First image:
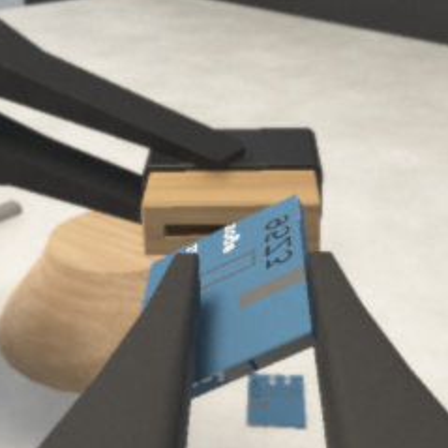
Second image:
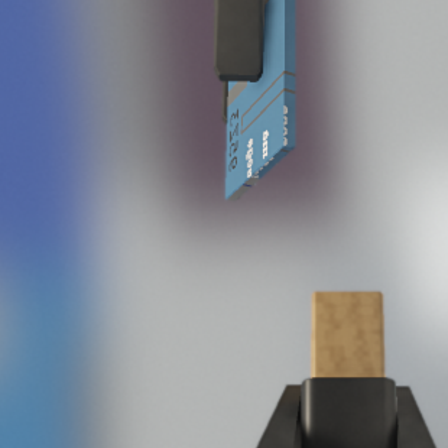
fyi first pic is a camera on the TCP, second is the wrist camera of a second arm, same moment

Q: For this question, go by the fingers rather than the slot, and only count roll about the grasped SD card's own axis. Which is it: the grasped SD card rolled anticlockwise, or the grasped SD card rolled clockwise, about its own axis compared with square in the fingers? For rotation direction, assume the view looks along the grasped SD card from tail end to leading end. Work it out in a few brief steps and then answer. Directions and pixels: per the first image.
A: Across its leading end, its midline runs from [155, 267] to [299, 199]
Square in the fingers, that would run from [143, 234] to [308, 233]
So it's rolled about 28° anticlockwise
Answer: anticlockwise

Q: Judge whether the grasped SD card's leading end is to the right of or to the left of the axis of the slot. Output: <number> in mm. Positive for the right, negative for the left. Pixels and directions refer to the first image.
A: -0.9

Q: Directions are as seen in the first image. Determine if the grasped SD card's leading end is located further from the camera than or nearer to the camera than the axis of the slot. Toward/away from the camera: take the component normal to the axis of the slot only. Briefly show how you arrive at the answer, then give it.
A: The first image: leading end at [225, 234], slot at [231, 230]
The second image: leading end at [258, 175], slot at [343, 323]
Let g be the gap along the axis, d the offset away from the first image's camera, and s the offset to the right in the first image
s ≈ -0.9 mm
In the first image it looks 0.6 mm out along the axis: 0.49 g + 0.87 d + 0.01 s = 0.6
In the second image it looks 25.8 mm out along the axis: 0.95 g + 0.01 d - 0.3 s = 25.8
Solving: g = 27.0 mm, d = -14.5 mm
Answer: nearer

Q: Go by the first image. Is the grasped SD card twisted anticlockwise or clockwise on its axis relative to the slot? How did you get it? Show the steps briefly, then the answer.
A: Across its leading end, its midline runs from [155, 267] to [299, 199]
Matched to the slot, that would run from [143, 234] to [308, 233]
So it's rolled about 28° anticlockwise
Answer: anticlockwise
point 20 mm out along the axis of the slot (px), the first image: [229, 292]
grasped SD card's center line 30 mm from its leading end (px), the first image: [217, 369]
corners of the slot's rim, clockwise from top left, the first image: [164, 225], [298, 223], [297, 235], [165, 236]
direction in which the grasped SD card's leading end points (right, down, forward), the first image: [0.02, -0.37, 0.93]
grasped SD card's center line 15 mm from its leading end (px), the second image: [259, 99]
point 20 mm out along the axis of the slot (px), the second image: [342, 212]
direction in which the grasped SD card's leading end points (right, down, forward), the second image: [0.03, 0.95, -0.31]
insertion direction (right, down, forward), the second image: [0.02, 0.95, -0.31]
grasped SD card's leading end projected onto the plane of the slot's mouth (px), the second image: [255, 323]
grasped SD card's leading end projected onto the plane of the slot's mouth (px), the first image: [229, 157]
